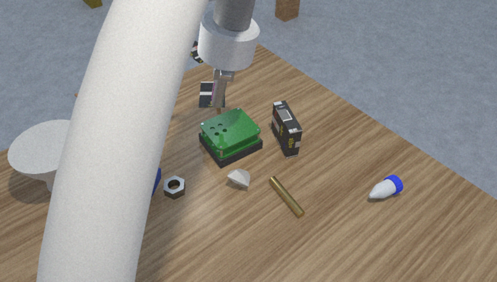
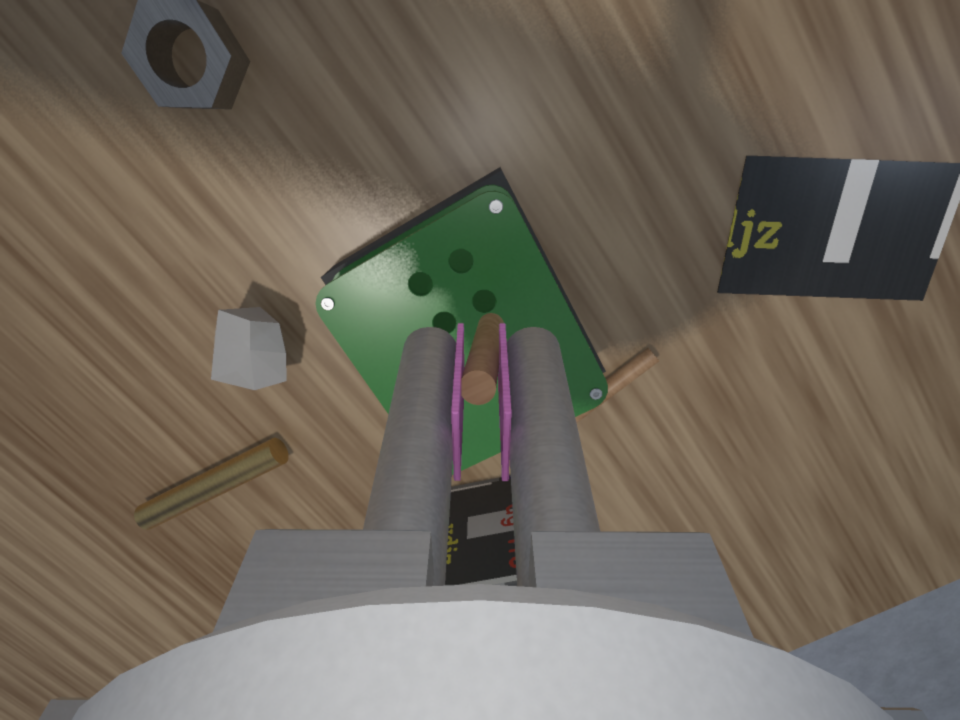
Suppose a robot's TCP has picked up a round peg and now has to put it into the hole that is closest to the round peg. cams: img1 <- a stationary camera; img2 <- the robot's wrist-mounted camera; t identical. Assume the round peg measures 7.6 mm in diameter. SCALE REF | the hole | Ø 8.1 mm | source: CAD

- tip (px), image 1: (219, 113)
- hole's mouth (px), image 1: (220, 125)
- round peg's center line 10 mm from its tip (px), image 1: (218, 108)
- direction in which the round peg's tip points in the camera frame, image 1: [0.04, 0.63, 0.78]
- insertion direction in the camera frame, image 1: [-0.03, 0.69, 0.73]
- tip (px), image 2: (491, 325)
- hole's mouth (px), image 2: (484, 301)
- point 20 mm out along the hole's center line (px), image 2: (484, 320)
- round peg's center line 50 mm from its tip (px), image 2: (477, 387)
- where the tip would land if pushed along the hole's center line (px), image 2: (489, 299)
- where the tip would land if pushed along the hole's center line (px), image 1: (219, 124)
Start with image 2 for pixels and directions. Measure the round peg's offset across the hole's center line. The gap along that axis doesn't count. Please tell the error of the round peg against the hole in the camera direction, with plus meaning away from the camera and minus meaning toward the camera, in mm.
-0.7 mm
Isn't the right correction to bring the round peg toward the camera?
No
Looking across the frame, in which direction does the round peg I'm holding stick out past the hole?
To the right.
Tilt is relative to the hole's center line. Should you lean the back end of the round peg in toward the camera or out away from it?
away
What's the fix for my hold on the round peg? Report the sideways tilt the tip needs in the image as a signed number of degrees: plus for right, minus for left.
-4.0°
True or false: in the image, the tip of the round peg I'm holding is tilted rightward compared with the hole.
True
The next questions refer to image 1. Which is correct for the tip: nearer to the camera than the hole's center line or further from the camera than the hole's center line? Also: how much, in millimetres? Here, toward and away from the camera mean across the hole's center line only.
further, 2.0 mm
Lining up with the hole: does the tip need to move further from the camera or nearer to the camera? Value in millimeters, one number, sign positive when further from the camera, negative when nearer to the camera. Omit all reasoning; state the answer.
-2.0
